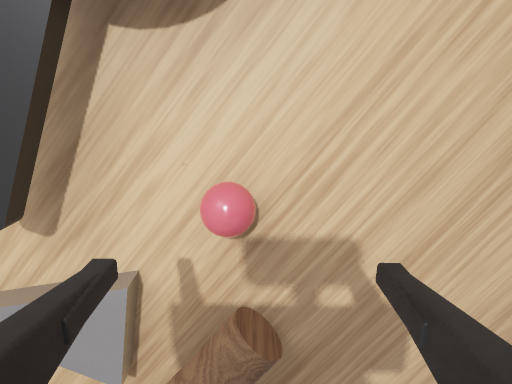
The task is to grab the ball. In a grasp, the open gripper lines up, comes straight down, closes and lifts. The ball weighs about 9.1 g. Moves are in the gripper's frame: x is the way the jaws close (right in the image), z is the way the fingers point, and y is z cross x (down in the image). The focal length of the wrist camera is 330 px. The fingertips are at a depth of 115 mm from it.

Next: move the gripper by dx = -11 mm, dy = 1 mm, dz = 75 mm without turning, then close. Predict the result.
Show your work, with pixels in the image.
Open fingertips: [150, 203] and [309, 206]
Their height above the table: 10 mm
Way in: clear.
The fingers overlap it by 20 mm from their tips.
Width at the pads: 30 mm
Once gripped, the pads press on it head-on.
Weight: about 9.1 g
Center of mass: [227, 209], 1 mm horizontally from the middle of where it's gripped
The pads can hold that.
Answer: It's held firmly, and lifts cleanly.
